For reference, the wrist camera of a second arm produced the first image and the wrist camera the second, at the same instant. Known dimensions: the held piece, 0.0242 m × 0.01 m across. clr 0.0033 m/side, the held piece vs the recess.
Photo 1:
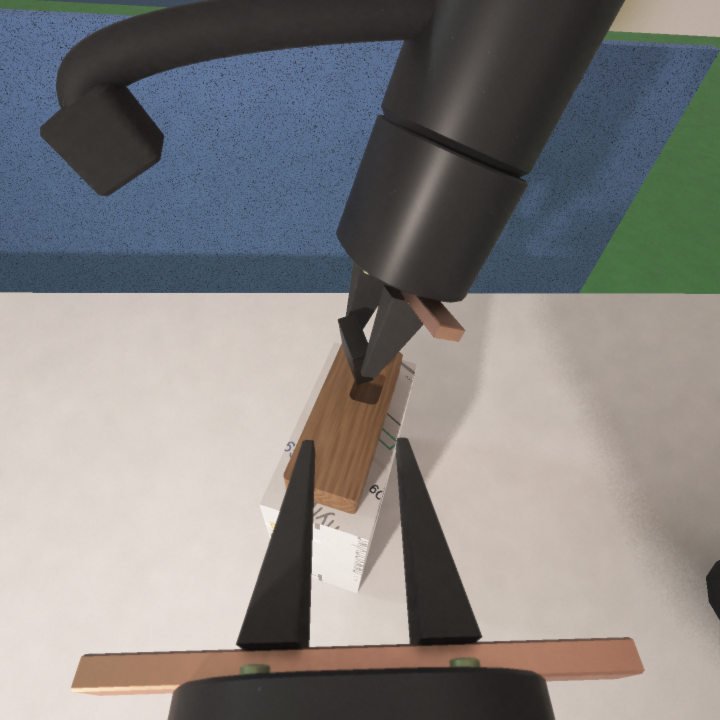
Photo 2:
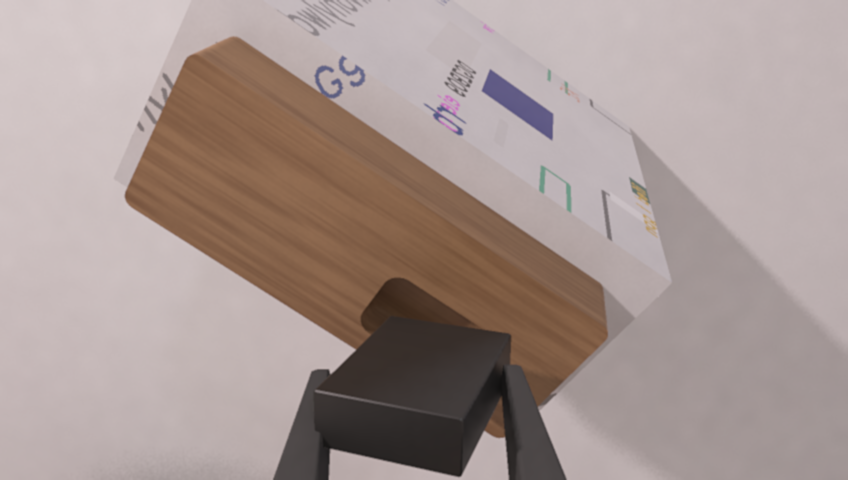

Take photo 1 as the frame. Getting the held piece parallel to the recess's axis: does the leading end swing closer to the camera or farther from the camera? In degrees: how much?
13 degrees closer

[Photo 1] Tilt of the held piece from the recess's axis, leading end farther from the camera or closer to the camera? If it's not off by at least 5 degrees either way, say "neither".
Farther

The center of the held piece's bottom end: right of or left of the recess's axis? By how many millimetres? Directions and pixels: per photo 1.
7 mm left

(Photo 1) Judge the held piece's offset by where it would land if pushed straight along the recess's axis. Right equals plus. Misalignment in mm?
-7 mm

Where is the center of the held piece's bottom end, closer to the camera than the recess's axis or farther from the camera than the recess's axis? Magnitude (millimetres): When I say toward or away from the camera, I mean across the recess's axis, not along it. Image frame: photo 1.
2 mm farther

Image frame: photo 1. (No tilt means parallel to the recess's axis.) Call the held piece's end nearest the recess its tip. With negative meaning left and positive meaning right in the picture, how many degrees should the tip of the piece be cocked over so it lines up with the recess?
-5°

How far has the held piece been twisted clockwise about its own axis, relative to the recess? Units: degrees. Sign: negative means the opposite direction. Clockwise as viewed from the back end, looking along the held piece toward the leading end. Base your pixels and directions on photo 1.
-35

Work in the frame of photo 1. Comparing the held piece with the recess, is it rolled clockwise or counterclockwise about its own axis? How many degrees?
35 degrees counterclockwise

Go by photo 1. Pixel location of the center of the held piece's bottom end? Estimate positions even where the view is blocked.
(358, 364)

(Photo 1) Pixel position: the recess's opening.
(369, 381)

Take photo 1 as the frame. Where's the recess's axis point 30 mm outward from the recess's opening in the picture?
(373, 346)

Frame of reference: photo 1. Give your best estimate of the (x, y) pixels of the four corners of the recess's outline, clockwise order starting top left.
(363, 358), (390, 365), (376, 406), (347, 398)

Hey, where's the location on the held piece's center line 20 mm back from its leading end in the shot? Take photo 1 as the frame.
(355, 346)

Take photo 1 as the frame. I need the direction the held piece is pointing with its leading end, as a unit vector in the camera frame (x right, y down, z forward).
[0.06, 0.47, 0.88]

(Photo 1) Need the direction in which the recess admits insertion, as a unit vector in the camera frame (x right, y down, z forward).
[-0.06, 0.64, 0.76]

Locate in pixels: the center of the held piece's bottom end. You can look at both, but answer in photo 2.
(448, 348)

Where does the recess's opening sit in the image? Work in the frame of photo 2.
(434, 337)

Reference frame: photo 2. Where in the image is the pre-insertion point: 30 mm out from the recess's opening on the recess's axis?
(406, 436)

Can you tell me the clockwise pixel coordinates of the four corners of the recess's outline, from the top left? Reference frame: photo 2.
(393, 270), (517, 351), (472, 399), (353, 323)

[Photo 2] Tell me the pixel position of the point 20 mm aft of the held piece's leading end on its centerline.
(411, 398)

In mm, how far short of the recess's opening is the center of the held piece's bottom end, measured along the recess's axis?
12 mm

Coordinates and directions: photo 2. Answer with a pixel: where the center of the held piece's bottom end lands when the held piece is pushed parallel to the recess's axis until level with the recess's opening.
(456, 314)

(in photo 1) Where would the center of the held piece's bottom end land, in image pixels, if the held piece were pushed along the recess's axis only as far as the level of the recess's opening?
(357, 377)

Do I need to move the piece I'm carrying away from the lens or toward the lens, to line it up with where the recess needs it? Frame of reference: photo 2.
I need to move it away from the lens.

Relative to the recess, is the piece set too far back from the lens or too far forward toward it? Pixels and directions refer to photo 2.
Too far forward toward the lens, 7 mm.
